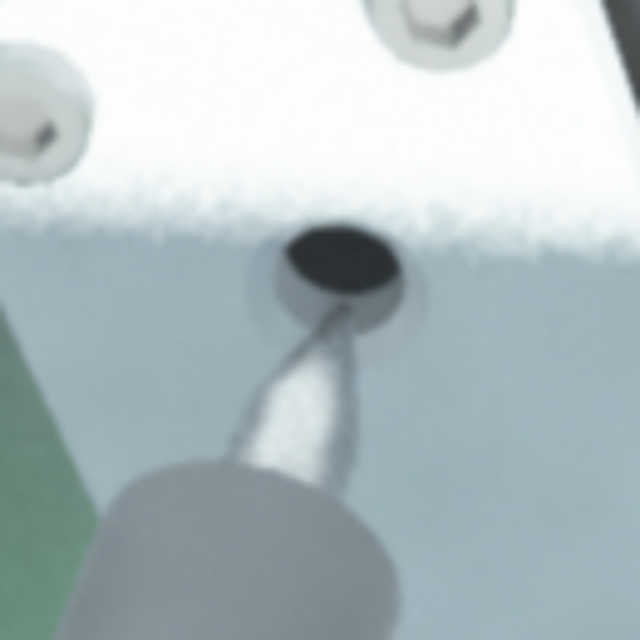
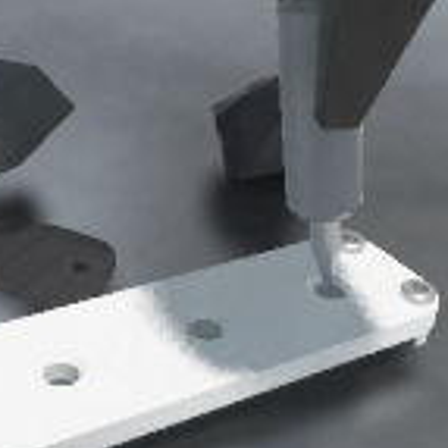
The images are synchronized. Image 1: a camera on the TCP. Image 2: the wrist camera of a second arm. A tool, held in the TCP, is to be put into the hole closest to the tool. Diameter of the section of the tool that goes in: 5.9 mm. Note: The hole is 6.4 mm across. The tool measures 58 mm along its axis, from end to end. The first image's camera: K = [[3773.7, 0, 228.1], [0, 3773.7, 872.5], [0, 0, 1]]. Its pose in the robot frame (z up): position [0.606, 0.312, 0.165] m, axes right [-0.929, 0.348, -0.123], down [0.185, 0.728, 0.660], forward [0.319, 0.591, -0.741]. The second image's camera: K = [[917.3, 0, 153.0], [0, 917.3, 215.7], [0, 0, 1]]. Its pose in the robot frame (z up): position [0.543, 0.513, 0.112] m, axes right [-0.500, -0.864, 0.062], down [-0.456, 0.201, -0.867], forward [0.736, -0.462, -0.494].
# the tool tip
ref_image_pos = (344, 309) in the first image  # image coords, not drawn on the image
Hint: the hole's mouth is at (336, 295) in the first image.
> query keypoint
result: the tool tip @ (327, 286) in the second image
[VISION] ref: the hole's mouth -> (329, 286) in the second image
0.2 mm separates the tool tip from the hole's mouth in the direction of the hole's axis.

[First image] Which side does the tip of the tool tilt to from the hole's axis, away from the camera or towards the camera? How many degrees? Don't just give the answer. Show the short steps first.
If it were straight, the tool would be seen about 34° from end-on
It's seen about 44° from end-on
Its tail end leans 44 - 34 = 10° away from the camera, so its tip points towards the camera
Final answer: 10 degrees towards
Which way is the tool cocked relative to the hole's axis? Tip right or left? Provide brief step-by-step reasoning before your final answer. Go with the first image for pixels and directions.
Tip at (344, 309)
20 mm back along its center line: (239, 601)
If it were straight, that would be at (298, 557)
The difference has a component of 50.3 px left
At about 22.44 px/mm, that's 50.3 / 22.44 = 2.2 mm
Its tail end leans asin(2.2 / 20) = 6° that way, so its tip points right
Final answer: Right
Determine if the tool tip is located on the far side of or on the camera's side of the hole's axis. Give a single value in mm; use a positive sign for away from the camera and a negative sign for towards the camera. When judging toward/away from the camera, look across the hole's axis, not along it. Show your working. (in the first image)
The first image: tip at (344, 309), hole at (336, 295)
The second image: tip at (327, 286), hole at (329, 286)
Let g be the gap along the axis, d the offset away from the first image's camera, and s the offset to the right in the first image
s ≈ 0.5 mm
In the first image it looks 0.6 mm out along the axis: 0.55 g + 0.84 d = 0.6
In the second image it looks -0.1 mm out along the axis: 0.84 g - 0.16 d - 0.51 s = -0.1
Solving: g = 0.3 mm, d = 0.5 mm
Final answer: 0.5
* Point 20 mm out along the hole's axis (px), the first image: (290, 542)
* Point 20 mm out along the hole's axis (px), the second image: (346, 198)
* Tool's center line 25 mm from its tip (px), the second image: (323, 169)
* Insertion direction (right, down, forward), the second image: [-0.06, 0.87, 0.49]
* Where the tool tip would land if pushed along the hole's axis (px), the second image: (327, 287)
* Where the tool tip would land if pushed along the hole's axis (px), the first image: (344, 306)
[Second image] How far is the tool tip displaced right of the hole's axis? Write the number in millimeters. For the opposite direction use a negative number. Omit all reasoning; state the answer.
-0.4
